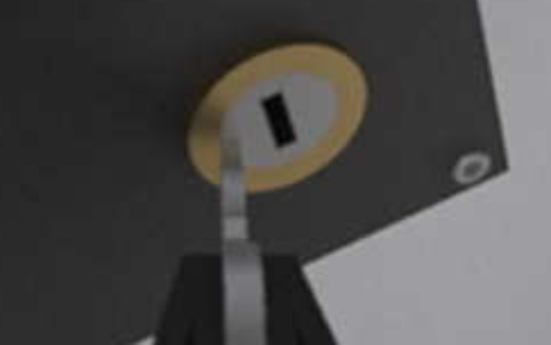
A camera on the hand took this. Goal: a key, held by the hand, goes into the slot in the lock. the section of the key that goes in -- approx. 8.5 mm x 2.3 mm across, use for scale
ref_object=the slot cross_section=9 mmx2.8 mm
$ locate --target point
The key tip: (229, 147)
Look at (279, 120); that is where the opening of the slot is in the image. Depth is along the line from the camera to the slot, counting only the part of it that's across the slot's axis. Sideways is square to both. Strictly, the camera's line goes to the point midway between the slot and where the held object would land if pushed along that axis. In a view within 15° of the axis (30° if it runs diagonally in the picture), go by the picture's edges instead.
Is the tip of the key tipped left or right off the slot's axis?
right

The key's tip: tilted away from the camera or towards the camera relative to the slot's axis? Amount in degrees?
away, 16°

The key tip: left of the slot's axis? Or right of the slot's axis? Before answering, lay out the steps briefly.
Tip at (229, 147), slot at (279, 120)
Gap along the axis ≈ 1.7 mm
Pushed straight in, it lands at (224, 138)
Its miss has a component of 56.2 px left
Scale that way ≈ 8.64 px/mm
Offset = 56.2 / 8.64 = 6.5 mm
Final answer: left

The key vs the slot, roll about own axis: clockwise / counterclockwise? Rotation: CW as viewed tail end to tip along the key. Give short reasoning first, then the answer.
Across its tip, its midline runs from (219, 147) to (239, 147)
Matched to the slot, that would run from (220, 150) to (239, 145)
So it's rolled about 17° clockwise
Final answer: clockwise

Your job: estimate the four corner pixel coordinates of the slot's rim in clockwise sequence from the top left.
(259, 100), (281, 90), (298, 140), (276, 150)

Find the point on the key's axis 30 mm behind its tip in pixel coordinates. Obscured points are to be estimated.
(238, 324)

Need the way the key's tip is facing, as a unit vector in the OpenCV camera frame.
[0.00, -0.45, 0.89]

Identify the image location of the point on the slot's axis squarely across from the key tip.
(284, 130)
